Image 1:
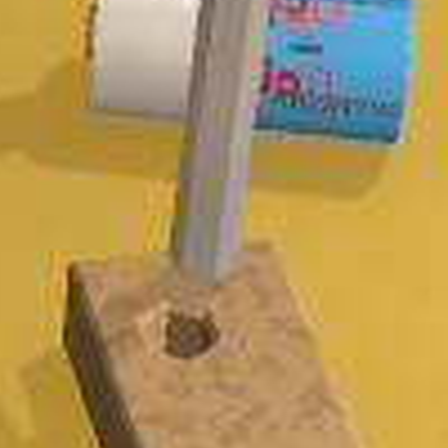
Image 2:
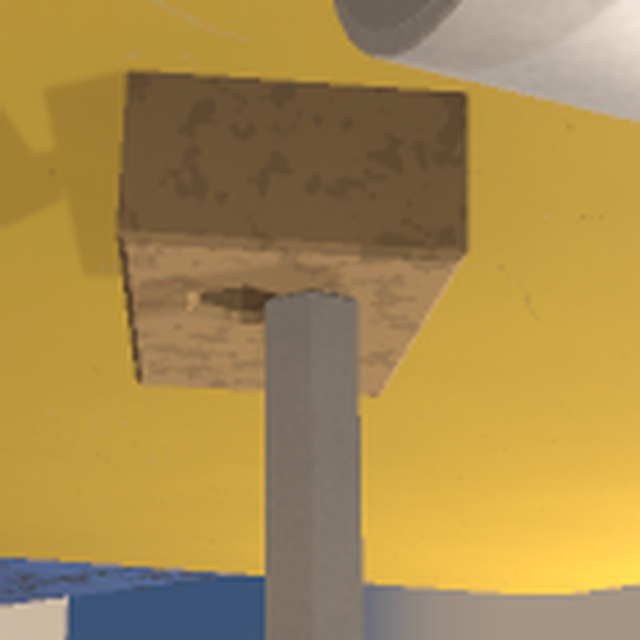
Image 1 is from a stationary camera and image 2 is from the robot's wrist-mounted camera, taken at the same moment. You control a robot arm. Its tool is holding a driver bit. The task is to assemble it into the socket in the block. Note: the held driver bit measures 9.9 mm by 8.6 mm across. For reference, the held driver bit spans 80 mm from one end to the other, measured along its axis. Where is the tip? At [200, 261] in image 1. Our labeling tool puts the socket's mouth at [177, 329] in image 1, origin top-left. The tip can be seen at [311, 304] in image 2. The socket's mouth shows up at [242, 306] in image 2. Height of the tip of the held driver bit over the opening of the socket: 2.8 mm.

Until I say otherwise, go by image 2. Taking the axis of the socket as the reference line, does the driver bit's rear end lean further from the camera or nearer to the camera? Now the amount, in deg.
nearer, 2 degrees

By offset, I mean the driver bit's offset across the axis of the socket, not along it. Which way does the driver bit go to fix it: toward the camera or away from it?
Away from the camera, 10 mm.

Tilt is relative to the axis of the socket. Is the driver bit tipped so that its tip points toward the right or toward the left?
Its tip points toward the left.
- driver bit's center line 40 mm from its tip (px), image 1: [229, 47]
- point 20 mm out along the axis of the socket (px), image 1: [188, 228]
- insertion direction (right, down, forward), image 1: [-0.01, 0.81, 0.59]
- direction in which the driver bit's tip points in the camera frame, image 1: [-0.04, 0.83, 0.56]
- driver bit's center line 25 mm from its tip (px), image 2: [313, 568]
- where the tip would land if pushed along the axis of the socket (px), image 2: [312, 275]
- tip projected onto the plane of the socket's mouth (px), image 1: [199, 275]
